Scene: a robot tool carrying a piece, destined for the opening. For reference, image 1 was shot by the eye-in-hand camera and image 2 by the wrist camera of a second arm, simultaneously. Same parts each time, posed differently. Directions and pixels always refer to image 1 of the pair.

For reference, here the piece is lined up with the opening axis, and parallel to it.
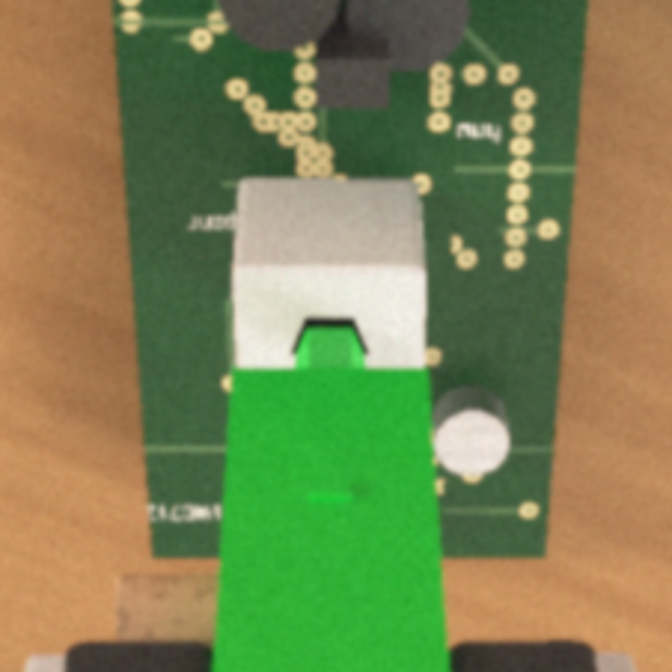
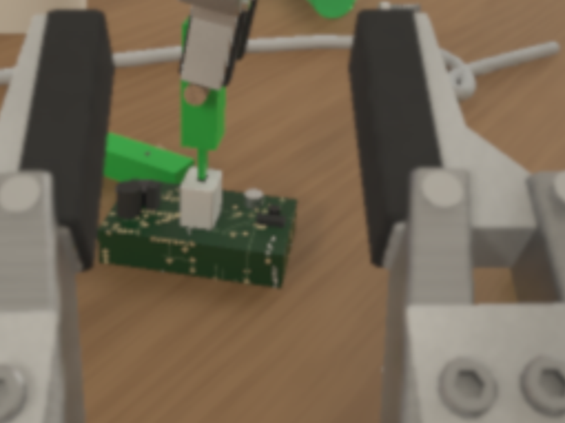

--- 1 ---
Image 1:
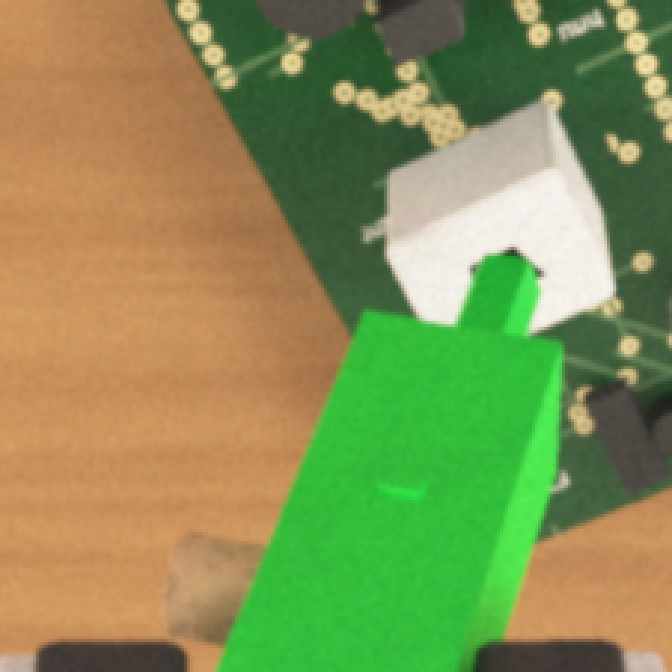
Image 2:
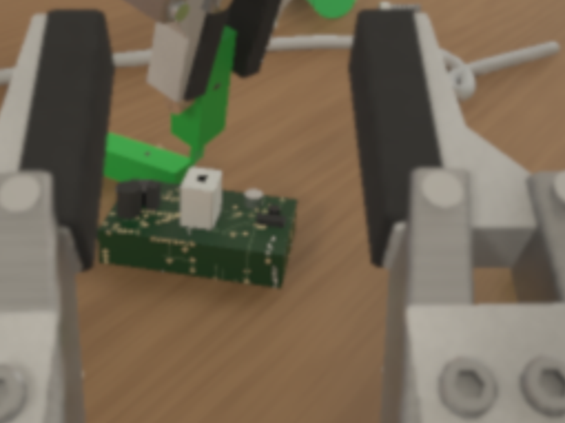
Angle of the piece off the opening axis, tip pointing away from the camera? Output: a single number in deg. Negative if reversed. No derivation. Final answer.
-14
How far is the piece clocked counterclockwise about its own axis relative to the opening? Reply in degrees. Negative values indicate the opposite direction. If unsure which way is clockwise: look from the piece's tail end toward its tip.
-27
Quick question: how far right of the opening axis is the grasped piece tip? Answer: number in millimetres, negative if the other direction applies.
0
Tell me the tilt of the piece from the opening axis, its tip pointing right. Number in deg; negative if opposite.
16
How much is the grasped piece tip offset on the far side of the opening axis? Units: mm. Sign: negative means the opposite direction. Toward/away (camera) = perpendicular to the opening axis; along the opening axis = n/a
-3
